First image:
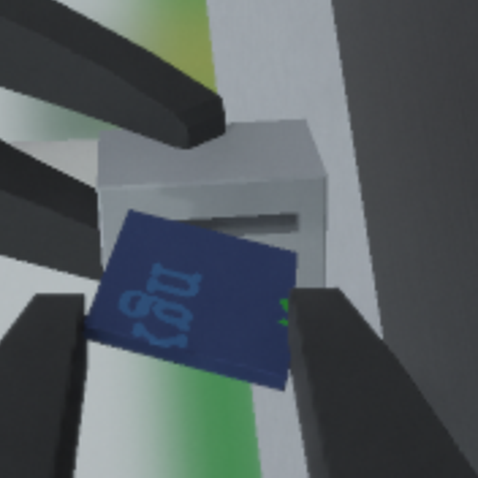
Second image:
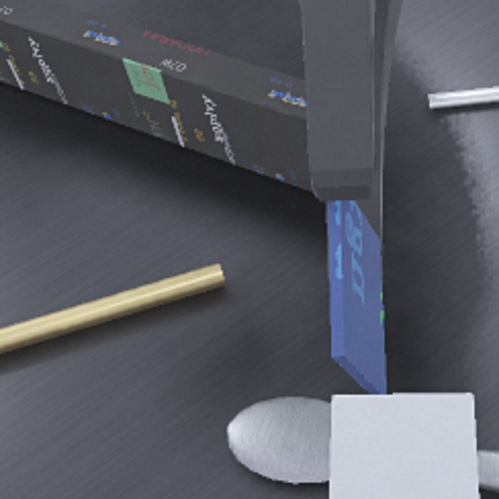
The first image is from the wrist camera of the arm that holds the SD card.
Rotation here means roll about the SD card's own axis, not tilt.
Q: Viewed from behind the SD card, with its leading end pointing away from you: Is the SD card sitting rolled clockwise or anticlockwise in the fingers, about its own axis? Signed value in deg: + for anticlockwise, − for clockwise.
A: -14
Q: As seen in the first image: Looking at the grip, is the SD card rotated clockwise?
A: yes
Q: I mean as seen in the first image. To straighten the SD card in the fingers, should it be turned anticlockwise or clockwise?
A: anticlockwise
